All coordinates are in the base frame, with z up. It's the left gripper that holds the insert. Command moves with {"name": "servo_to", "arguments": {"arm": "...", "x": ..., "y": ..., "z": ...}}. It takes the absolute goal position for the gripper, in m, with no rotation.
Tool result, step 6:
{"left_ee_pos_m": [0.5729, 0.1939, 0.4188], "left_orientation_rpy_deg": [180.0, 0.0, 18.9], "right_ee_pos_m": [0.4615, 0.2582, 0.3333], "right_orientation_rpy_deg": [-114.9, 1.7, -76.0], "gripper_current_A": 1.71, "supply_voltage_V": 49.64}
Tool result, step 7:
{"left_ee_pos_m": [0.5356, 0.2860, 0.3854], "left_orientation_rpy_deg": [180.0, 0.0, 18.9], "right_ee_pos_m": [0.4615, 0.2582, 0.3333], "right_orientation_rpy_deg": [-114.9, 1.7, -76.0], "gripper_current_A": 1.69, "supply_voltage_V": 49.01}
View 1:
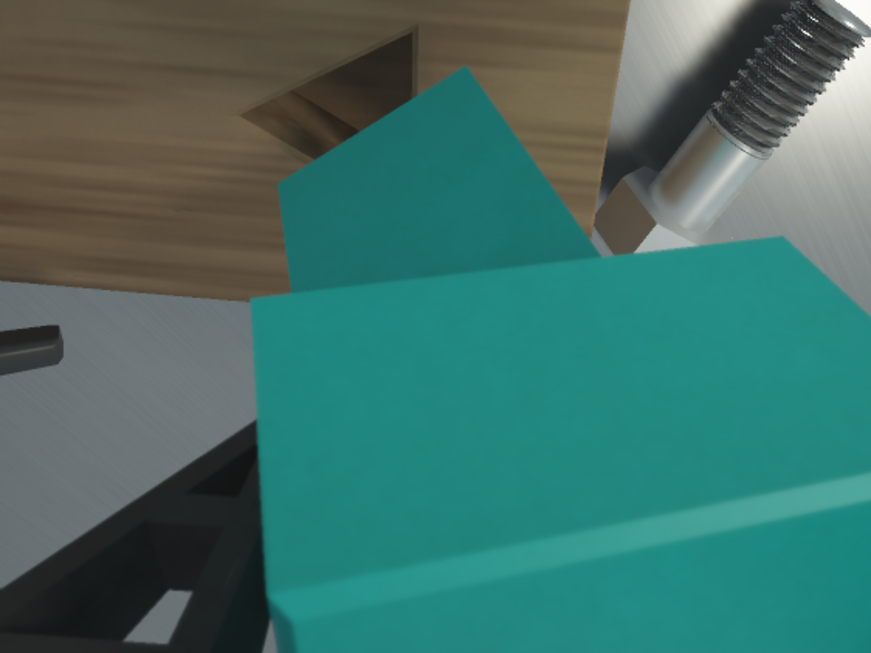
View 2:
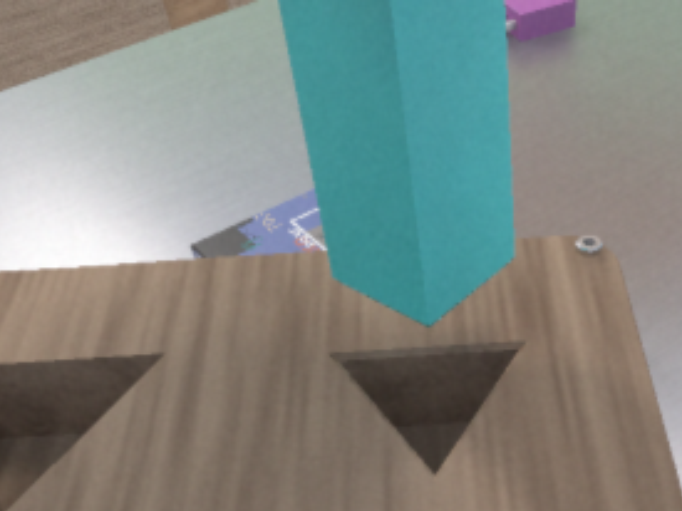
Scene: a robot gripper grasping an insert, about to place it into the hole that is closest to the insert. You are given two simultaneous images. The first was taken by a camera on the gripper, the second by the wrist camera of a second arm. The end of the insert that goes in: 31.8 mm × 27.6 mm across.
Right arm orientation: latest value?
[-114.9, 1.7, -76.0]

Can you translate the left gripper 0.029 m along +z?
{"name": "servo_to", "arguments": {"arm": "left", "x": 0.5356, "y": 0.2860, "z": 0.4144}}

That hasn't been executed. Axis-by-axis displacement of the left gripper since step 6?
[-0.0373, 0.0921, -0.0334]

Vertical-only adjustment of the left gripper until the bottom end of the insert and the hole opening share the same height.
{"name": "servo_to", "arguments": {"arm": "left", "x": 0.5356, "y": 0.2860, "z": 0.3737}}
